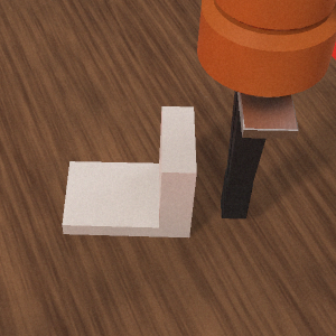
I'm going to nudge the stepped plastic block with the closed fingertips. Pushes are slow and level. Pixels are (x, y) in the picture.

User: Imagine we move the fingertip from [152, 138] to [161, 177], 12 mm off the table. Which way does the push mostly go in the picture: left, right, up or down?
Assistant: down

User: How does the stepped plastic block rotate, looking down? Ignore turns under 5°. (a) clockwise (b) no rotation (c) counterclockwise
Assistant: a
